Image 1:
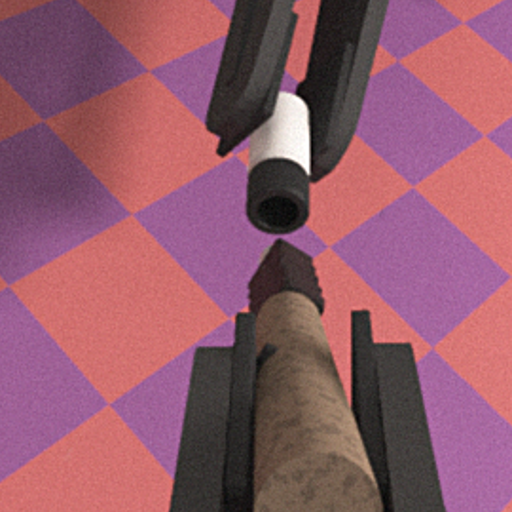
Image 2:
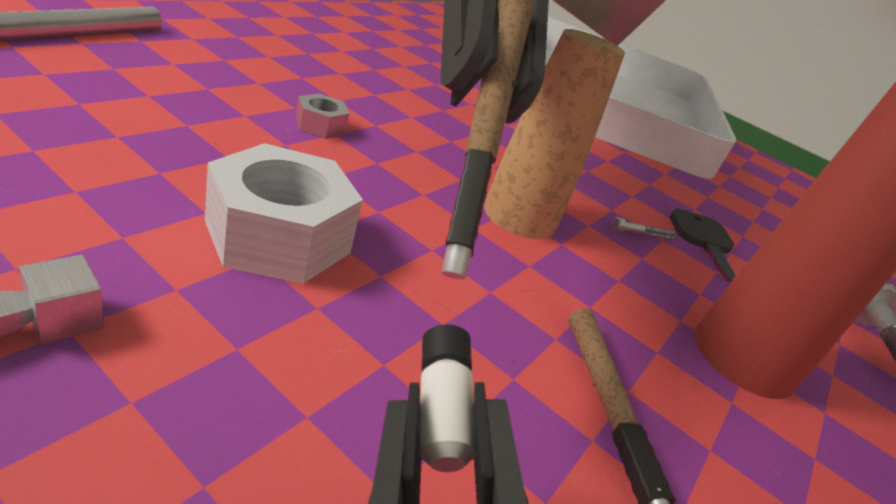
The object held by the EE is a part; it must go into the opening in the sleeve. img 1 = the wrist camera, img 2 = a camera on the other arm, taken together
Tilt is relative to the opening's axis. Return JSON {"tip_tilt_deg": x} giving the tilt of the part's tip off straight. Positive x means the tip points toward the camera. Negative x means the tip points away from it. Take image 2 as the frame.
{"tip_tilt_deg": -27}
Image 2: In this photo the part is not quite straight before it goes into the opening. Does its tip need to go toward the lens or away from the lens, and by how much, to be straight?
Toward the lens, 27°
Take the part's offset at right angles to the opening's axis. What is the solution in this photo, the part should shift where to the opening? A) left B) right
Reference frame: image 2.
A
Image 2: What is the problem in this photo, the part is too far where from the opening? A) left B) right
B
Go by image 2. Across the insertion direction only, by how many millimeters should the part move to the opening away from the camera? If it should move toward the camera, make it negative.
+2.7 mm
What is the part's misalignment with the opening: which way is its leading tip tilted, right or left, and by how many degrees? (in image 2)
Left, 14 degrees
